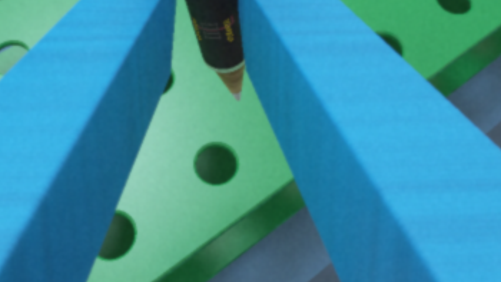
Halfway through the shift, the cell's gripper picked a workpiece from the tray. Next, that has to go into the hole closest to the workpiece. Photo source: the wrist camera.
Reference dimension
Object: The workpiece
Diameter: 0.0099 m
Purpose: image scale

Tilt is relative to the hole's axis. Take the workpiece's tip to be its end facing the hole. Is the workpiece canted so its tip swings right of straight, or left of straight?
Right
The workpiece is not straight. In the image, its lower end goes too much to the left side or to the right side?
right
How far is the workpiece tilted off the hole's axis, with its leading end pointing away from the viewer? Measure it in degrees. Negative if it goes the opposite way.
1
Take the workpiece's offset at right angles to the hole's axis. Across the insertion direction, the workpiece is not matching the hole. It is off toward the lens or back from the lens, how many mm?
Back from the lens, 2.5 mm.
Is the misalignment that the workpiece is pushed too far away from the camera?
Yes
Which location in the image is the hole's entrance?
[216, 163]
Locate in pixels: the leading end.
[238, 99]
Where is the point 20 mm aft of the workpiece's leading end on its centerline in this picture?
[225, 49]
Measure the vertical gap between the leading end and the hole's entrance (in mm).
26.2
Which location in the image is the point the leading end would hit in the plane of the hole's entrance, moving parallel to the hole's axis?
[236, 153]
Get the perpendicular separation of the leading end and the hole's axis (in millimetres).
5.5
